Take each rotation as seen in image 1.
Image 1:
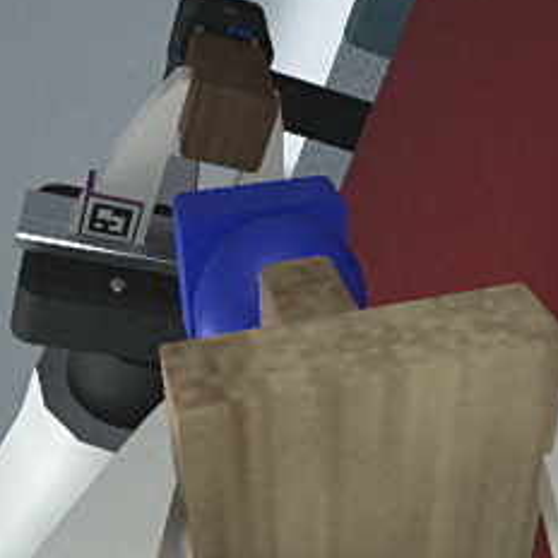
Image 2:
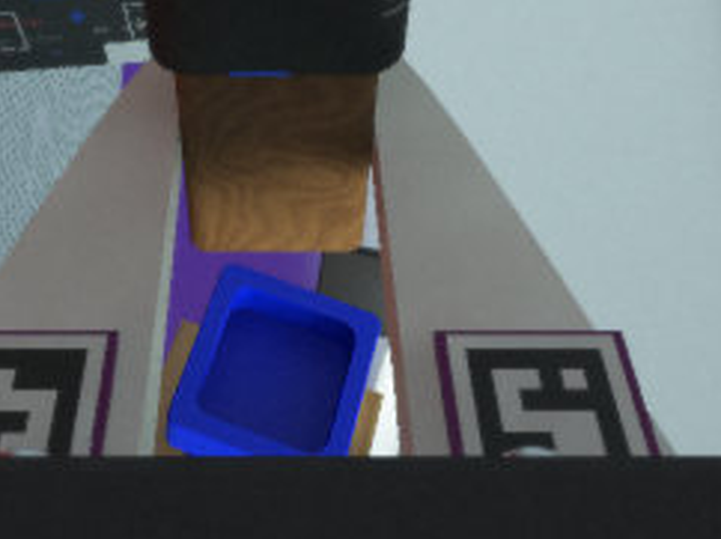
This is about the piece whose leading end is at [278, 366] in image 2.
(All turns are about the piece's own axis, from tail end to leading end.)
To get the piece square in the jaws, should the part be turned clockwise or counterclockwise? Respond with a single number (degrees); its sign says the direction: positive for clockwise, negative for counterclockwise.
-2
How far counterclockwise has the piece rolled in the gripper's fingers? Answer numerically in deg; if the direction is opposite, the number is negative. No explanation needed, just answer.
-2
